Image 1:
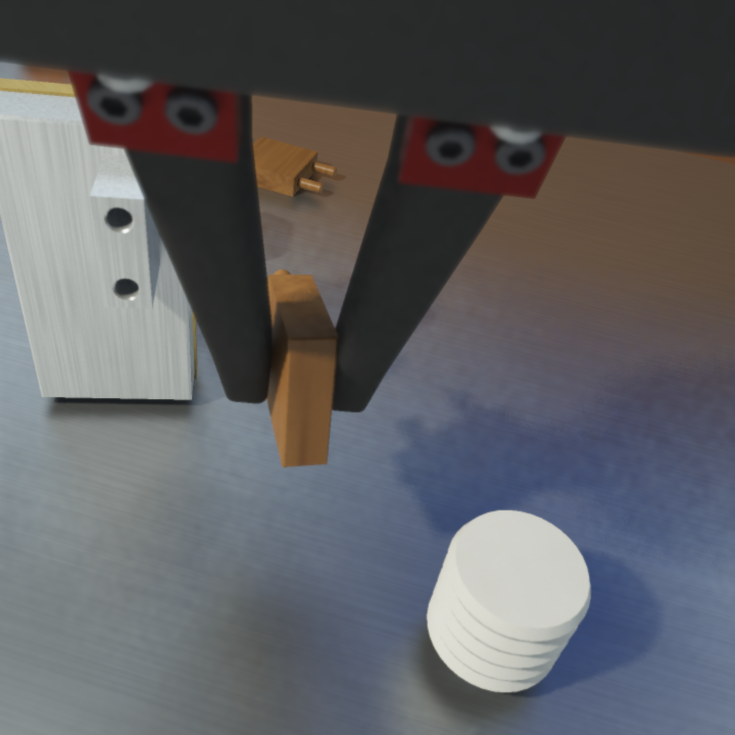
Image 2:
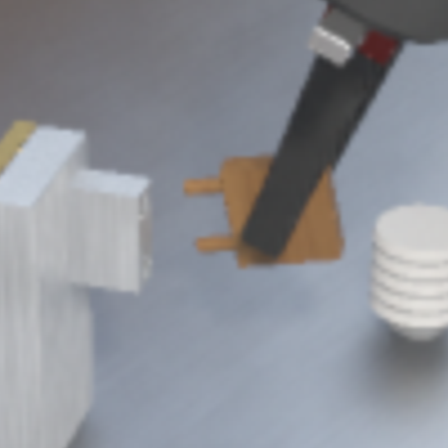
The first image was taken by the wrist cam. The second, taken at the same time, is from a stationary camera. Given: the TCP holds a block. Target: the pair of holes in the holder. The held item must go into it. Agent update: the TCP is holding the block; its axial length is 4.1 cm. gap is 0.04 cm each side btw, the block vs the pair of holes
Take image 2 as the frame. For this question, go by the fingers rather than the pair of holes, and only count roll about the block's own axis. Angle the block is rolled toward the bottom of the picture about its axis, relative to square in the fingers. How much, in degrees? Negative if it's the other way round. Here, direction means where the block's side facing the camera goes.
2
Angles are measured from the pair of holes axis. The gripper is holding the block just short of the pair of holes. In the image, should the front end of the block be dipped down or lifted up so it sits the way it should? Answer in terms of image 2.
up
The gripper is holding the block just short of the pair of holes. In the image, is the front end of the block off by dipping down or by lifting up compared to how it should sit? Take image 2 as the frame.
down
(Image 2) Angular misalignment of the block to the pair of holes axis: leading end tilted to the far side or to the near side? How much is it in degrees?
0°
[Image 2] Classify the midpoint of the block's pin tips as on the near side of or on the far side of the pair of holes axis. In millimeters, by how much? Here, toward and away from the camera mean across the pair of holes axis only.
37 mm to the far side
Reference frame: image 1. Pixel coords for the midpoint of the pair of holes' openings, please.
[123, 256]
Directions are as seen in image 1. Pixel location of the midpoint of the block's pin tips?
[280, 312]
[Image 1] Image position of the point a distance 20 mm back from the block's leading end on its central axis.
[292, 352]
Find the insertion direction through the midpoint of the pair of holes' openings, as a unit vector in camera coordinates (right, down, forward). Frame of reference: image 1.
[-0.11, -0.68, 0.73]
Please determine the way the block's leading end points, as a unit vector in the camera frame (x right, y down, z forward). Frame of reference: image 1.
[-0.24, -0.52, 0.82]
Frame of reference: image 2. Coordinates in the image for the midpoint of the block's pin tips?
[191, 216]
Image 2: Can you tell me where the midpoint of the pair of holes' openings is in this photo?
[145, 236]
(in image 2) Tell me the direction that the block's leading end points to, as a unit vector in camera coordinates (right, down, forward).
[-1.00, 0.07, 0.06]
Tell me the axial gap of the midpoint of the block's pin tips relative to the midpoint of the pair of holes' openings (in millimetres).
2
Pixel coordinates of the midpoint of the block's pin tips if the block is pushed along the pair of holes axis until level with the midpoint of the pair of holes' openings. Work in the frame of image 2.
[182, 215]
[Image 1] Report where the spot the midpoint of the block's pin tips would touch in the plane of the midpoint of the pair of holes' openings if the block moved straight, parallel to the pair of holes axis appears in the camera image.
[279, 306]
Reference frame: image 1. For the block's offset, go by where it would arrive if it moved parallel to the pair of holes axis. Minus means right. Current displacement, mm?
-37 mm
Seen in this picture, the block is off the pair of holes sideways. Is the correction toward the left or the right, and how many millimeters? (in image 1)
Toward the left, 37 mm
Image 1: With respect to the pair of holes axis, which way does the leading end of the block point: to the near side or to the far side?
Far side
